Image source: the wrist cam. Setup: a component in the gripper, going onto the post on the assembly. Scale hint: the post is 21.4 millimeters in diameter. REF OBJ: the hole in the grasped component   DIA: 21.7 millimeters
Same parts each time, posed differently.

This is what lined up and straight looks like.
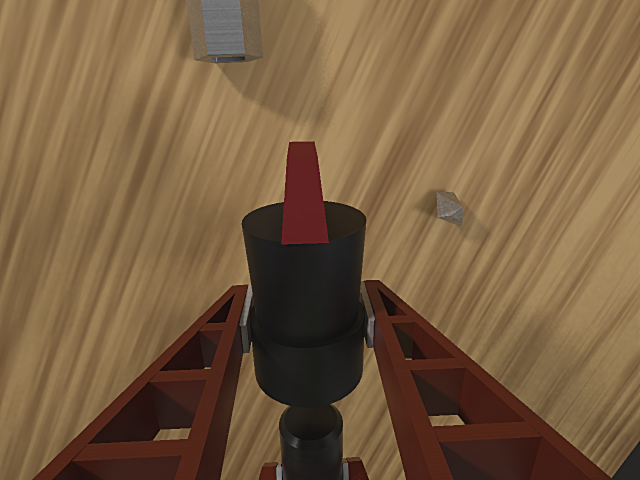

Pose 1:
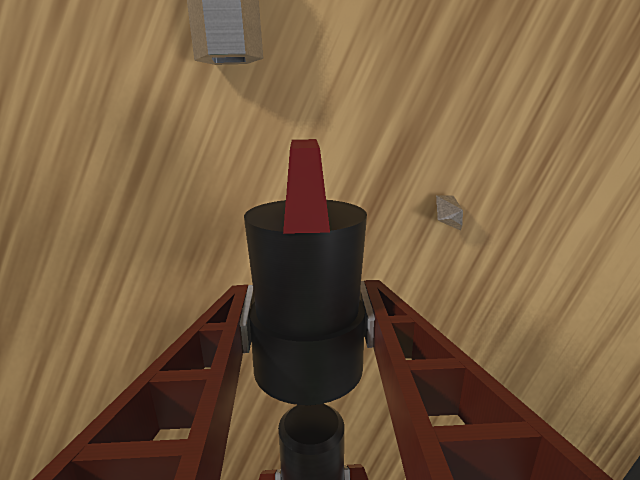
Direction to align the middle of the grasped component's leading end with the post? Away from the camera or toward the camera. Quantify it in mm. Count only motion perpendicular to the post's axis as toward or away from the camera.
2.0 mm toward
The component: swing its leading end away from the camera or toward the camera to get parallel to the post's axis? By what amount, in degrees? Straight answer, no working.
1.5 degrees away
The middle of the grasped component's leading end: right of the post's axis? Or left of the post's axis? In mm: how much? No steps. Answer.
0.5 mm left
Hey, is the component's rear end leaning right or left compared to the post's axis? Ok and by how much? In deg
0.3 degrees right
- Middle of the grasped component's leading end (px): (308, 366)

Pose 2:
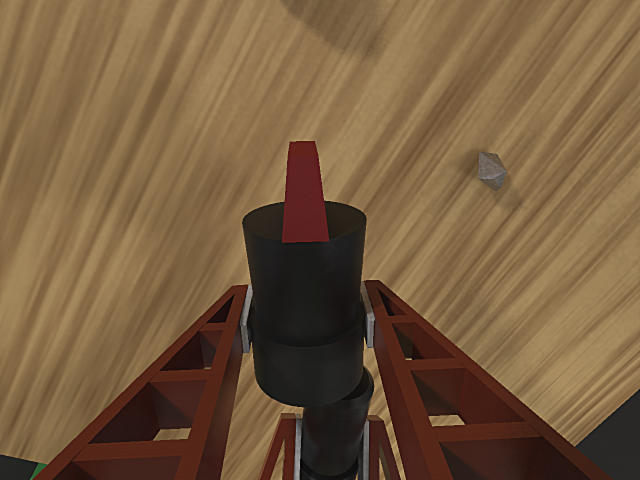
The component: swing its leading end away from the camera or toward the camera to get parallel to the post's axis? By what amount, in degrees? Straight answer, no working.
7.2 degrees away
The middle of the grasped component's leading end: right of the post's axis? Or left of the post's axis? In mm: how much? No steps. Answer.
10.6 mm left
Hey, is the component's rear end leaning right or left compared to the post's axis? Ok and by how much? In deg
7.9 degrees left
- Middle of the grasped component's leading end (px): (309, 366)

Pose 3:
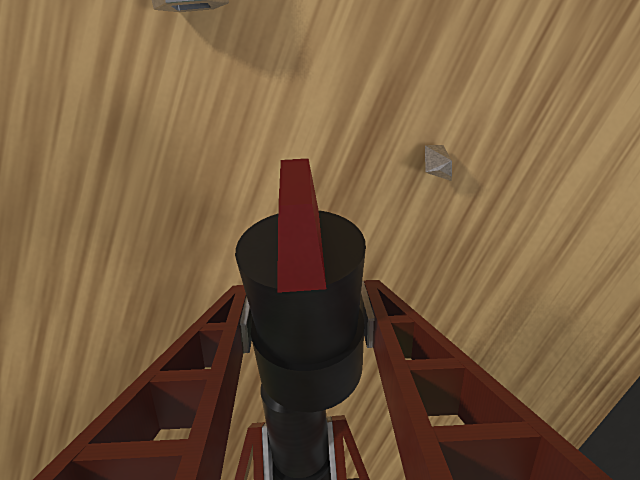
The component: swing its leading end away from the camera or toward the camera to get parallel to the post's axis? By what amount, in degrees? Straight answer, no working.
7.6 degrees toward
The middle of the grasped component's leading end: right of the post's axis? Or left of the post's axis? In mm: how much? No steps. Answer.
6.8 mm right
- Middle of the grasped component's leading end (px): (310, 364)

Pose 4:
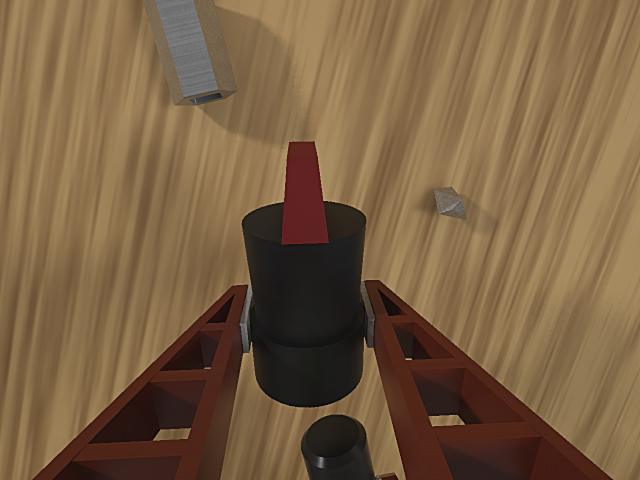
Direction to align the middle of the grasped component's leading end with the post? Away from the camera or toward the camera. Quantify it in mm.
4.5 mm toward
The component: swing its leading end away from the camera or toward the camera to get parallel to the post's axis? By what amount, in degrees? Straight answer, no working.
6.2 degrees toward
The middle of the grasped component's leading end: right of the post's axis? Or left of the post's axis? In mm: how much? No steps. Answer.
2.0 mm left
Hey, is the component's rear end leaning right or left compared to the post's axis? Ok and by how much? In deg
9.4 degrees right
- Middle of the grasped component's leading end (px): (309, 366)
